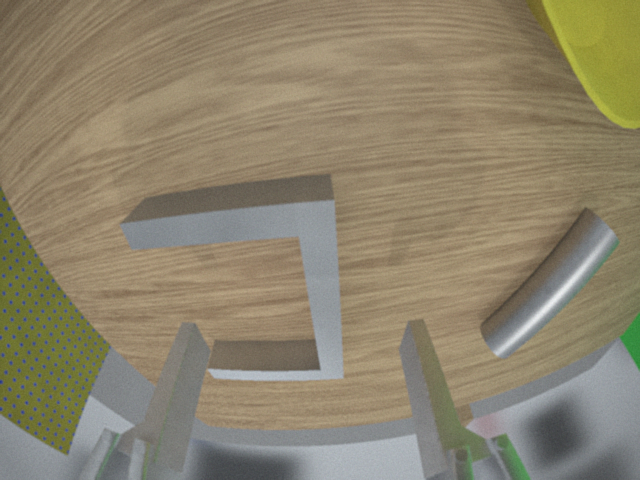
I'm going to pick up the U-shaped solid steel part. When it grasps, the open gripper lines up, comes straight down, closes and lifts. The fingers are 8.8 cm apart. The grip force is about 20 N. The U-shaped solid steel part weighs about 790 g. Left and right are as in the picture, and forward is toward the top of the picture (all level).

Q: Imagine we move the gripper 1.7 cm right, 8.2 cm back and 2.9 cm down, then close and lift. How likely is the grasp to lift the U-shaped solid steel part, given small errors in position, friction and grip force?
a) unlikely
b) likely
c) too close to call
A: a

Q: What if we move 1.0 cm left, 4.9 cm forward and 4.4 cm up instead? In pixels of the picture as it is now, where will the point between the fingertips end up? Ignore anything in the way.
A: [229, 384]

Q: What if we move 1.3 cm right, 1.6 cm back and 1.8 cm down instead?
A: [329, 330]

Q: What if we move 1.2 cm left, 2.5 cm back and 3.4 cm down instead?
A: [283, 316]
